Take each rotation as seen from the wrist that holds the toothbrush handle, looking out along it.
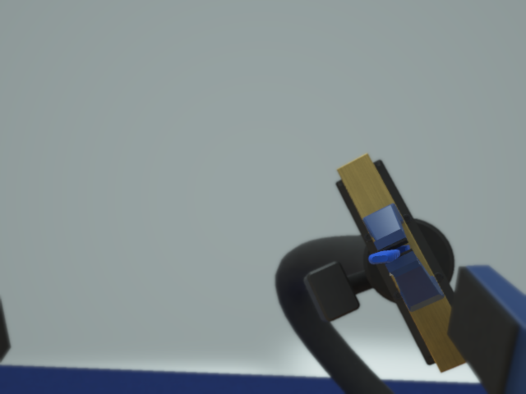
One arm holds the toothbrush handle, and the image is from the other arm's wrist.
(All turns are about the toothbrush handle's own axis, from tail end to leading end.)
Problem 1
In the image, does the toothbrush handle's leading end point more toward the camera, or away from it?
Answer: Toward
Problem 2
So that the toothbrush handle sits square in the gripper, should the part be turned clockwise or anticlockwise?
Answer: Clockwise
